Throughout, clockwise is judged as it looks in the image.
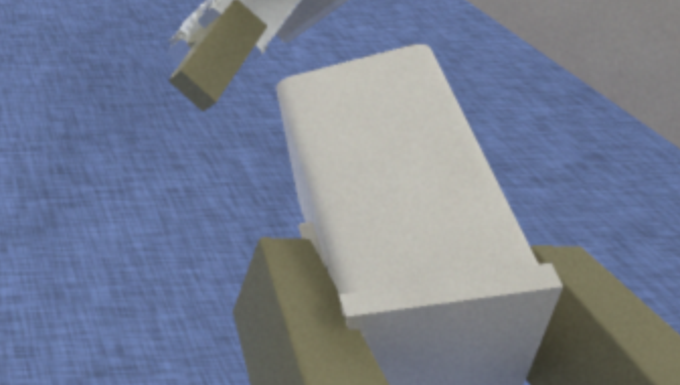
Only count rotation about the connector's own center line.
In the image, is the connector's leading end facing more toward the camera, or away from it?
away
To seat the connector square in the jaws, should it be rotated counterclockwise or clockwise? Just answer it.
clockwise
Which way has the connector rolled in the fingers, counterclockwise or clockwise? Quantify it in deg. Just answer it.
counterclockwise, 26.6 degrees
